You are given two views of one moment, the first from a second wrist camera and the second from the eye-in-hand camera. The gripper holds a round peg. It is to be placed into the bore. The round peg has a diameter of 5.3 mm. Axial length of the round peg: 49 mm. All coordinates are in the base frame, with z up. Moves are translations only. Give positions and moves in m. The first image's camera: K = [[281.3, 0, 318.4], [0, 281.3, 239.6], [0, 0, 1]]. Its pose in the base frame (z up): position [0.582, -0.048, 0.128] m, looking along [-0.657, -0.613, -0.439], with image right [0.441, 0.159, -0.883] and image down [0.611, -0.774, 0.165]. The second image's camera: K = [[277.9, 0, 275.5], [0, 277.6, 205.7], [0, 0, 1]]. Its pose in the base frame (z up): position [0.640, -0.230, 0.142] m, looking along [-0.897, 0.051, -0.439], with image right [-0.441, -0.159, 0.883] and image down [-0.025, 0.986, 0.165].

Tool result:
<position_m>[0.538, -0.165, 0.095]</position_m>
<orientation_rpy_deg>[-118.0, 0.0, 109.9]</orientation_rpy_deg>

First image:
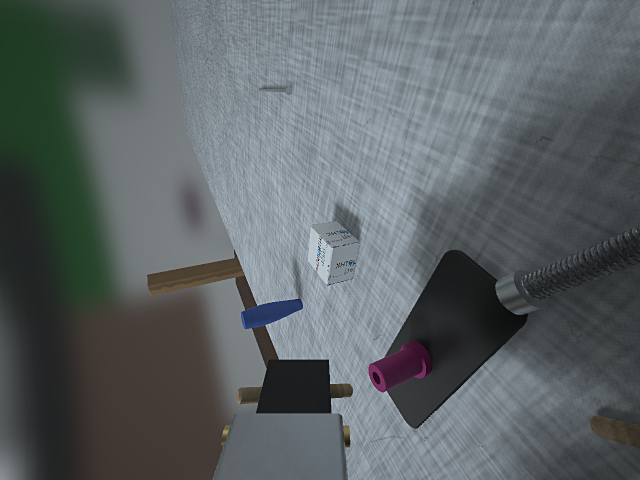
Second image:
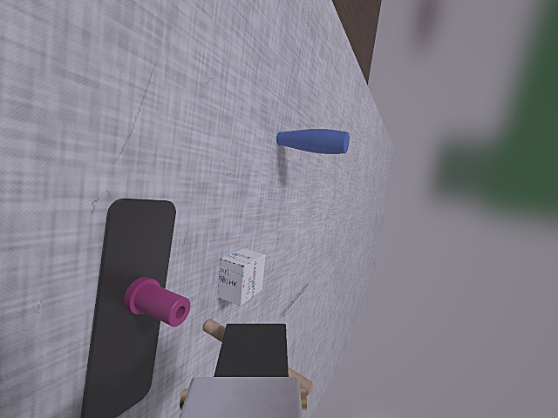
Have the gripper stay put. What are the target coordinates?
[0.538, -0.165, 0.095]

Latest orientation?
[-118.0, 0.0, 109.9]

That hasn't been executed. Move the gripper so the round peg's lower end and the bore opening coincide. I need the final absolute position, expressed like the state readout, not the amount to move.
[0.538, -0.165, 0.081]
